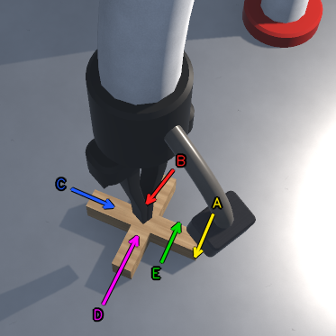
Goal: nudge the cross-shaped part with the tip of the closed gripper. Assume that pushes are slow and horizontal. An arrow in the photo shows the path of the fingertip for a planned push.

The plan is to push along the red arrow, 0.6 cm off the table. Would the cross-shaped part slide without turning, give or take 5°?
No

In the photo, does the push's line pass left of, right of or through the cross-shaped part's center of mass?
Left of it

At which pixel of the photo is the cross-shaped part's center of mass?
(144, 224)

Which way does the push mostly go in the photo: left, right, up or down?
down

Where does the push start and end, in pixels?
From (172, 170) to (147, 203)
